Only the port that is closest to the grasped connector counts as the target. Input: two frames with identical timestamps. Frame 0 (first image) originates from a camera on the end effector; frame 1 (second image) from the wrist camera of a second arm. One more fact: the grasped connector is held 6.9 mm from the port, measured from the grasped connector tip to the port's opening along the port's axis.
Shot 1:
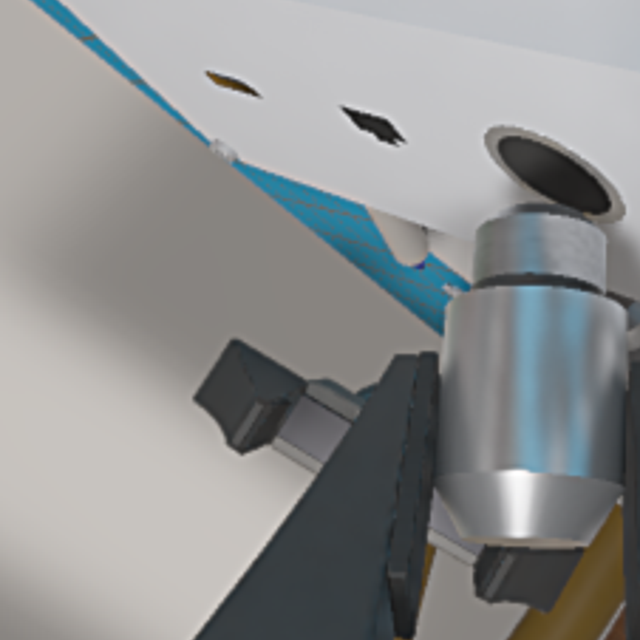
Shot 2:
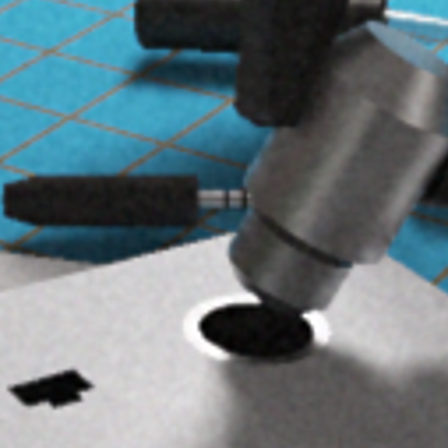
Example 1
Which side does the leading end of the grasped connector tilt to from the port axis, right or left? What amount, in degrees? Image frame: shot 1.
left, 26 degrees
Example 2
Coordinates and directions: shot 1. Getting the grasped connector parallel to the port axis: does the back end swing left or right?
left
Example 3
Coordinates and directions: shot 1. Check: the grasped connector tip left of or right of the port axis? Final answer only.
right
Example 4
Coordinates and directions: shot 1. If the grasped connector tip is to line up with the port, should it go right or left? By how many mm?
left, 1.8 mm
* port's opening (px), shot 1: x=553, y=176
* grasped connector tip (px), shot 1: x=541, y=220
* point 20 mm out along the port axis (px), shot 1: x=484, y=290
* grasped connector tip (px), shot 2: x=269, y=290
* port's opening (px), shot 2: x=256, y=328
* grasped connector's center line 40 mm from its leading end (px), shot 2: x=398, y=76
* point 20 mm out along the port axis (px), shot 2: x=262, y=216
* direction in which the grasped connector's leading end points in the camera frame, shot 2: [-0.50, 0.76, 0.42]
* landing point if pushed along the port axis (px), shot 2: x=267, y=328
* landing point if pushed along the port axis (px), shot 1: x=564, y=182
